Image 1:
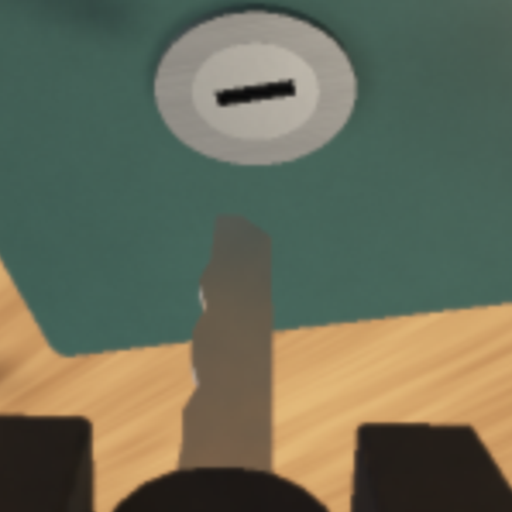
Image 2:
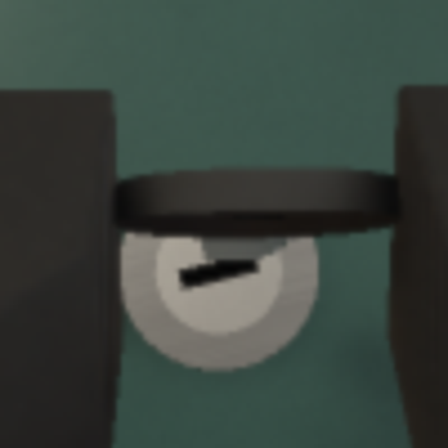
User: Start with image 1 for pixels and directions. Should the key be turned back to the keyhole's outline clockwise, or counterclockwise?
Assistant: counterclockwise
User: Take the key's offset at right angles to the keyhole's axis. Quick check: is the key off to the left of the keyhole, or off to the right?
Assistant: It's off to the left.
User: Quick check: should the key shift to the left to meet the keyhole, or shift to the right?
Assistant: It should shift to the right.
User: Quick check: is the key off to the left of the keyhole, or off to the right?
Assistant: It's off to the left.
